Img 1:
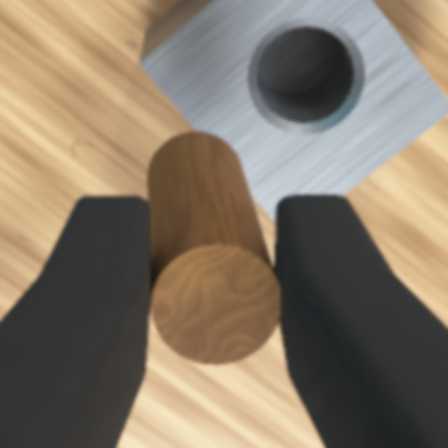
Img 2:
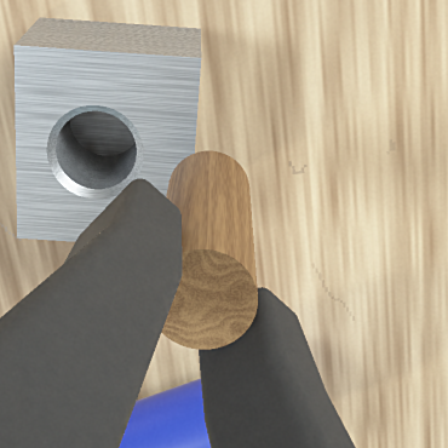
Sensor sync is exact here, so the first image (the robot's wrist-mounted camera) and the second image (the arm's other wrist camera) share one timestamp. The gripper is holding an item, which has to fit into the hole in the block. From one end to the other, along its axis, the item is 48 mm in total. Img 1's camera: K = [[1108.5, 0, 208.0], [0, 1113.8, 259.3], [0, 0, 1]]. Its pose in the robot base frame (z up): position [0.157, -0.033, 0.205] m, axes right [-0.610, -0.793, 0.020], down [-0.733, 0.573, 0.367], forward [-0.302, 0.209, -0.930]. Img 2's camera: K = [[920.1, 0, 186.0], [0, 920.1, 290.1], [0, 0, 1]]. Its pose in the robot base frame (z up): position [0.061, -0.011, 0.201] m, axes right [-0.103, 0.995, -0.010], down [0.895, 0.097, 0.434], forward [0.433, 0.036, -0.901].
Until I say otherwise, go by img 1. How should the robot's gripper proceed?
Swing the item's back end 2.4° to the left, pivoting on its tip. Shift the item 18 mm to the right and 13 mm toward the top of the picture. Then slide it straight in.
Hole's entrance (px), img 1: [306, 77]
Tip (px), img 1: [195, 178]
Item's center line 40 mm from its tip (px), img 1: [212, 279]
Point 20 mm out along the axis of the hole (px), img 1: [320, 107]
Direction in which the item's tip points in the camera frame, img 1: [-0.06, -0.37, 0.93]
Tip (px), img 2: [208, 190]
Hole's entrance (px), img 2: [95, 153]
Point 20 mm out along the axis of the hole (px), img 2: [83, 187]
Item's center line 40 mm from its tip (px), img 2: [203, 277]
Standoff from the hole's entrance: 12 mm
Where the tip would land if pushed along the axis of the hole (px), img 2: [208, 168]
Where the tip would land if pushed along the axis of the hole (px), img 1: [194, 155]
